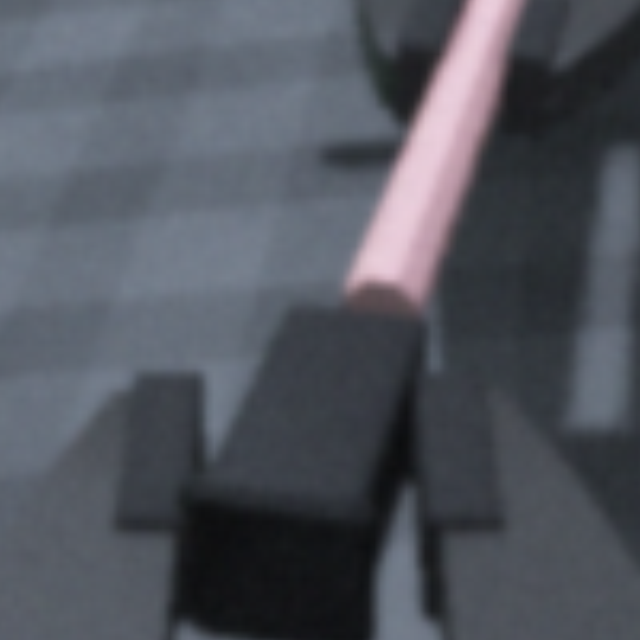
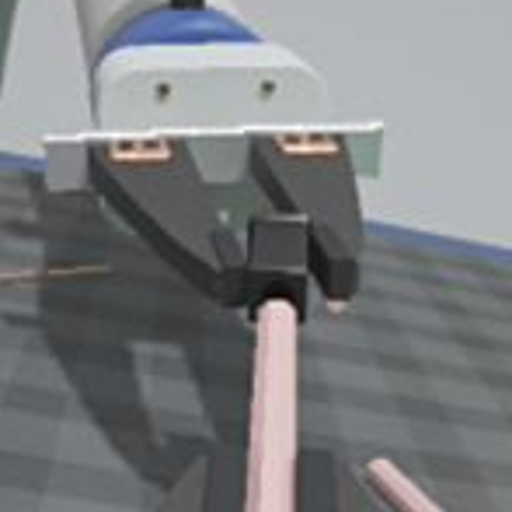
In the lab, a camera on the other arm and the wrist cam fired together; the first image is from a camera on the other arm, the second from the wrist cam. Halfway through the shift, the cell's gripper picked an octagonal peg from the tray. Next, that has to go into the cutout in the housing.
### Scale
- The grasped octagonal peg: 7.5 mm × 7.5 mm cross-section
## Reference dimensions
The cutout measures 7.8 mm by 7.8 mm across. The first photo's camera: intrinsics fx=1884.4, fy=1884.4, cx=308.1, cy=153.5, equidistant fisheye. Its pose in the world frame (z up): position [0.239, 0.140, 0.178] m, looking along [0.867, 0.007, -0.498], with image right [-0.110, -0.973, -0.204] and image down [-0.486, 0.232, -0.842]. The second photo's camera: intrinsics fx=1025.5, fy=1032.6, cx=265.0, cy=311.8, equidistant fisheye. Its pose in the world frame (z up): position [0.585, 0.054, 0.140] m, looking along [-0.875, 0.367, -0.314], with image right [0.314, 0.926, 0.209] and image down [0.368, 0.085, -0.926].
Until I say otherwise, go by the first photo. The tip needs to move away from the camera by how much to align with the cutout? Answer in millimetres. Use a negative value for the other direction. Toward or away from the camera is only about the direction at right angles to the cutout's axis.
0.0
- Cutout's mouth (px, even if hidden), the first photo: (357, 368)
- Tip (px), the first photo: (380, 312)
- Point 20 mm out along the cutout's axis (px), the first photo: (397, 266)
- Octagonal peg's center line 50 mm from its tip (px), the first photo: (460, 106)
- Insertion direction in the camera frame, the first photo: [-0.23, 0.43, -0.87]
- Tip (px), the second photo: (276, 317)
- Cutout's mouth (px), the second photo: (277, 296)
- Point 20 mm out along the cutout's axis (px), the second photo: (276, 337)
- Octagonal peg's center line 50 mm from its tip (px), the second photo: (272, 443)
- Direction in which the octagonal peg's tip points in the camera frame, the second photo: [0.02, -0.43, 0.90]
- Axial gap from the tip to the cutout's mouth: 10.6 mm
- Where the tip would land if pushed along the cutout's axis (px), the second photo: (277, 296)
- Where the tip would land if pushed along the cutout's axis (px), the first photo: (358, 368)
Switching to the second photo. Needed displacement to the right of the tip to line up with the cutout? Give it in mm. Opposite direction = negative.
0.1
